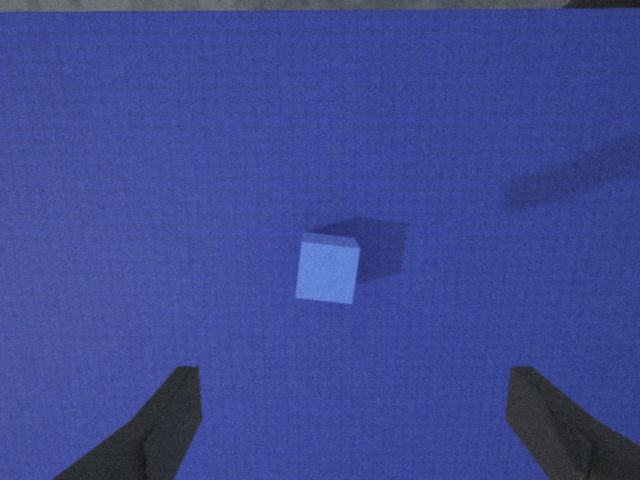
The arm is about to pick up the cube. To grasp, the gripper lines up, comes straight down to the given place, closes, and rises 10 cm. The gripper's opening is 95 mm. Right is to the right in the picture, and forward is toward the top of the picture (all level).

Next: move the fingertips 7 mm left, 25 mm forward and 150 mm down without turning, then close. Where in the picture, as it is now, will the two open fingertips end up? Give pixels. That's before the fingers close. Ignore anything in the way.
(258, 232) and (393, 231)

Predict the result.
It's held firmly, and lifts cleanly.

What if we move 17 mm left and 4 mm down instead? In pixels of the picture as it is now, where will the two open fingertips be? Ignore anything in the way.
(152, 385) and (447, 385)

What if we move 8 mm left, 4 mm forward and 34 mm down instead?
(208, 333) and (444, 333)
